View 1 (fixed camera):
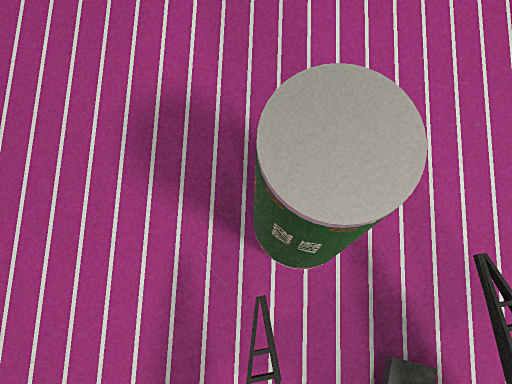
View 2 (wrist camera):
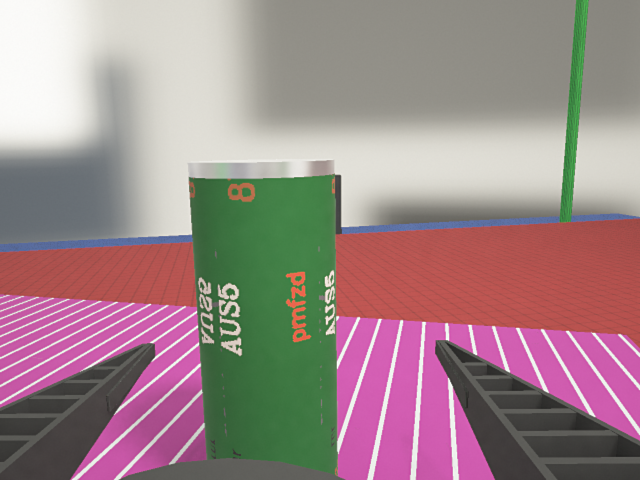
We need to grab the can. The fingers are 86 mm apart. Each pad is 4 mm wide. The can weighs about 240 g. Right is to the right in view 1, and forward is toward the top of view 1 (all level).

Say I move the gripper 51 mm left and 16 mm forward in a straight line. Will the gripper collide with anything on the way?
Yes.
